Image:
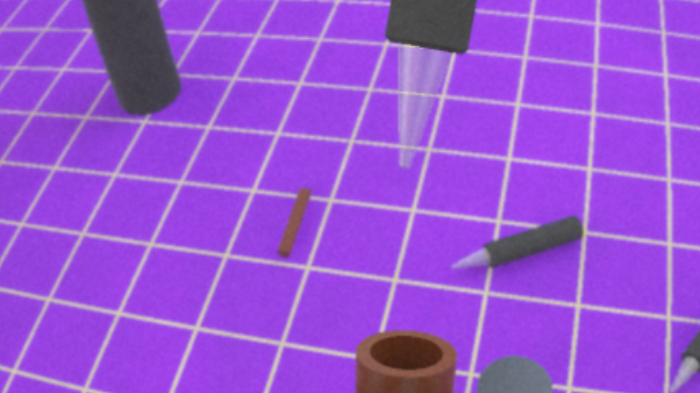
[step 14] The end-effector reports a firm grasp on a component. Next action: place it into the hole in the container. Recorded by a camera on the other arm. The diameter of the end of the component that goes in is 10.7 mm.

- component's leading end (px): [404, 166]

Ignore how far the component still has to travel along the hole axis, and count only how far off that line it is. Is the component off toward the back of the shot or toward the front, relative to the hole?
Toward the back

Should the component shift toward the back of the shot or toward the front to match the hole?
Toward the front
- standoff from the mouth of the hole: 18.5 mm
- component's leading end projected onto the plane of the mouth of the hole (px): [400, 253]
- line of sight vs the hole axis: 62°
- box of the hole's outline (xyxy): [369, 335, 443, 369]

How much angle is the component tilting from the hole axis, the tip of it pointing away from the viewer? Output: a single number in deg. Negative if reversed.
-6

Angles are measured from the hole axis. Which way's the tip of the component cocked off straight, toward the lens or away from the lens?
Toward

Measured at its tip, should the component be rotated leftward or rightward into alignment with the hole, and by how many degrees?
Rightward, 8°

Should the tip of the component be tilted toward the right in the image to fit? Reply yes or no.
yes
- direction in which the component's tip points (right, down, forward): [-0.17, 0.95, 0.25]
